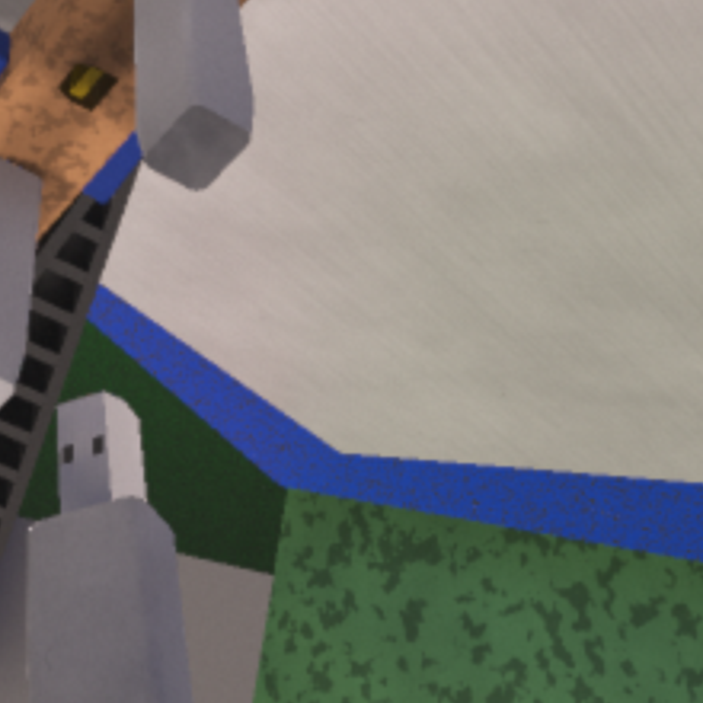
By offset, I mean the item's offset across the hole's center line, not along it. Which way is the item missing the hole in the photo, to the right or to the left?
It's missing it to the right.

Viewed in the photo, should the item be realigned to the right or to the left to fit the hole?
Left

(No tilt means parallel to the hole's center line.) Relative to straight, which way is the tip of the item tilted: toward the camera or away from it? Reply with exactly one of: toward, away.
toward

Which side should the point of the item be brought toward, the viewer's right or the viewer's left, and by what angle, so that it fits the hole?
The viewer's right, 6°

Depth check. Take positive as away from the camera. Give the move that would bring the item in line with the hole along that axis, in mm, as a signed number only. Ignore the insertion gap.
+1.4

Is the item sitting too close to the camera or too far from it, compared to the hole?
Too close

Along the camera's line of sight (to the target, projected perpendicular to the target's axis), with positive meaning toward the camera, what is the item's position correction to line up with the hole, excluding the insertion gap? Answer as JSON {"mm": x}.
{"mm": -1.4}

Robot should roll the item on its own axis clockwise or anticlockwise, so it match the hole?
anticlockwise

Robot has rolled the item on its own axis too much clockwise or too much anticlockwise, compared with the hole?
clockwise
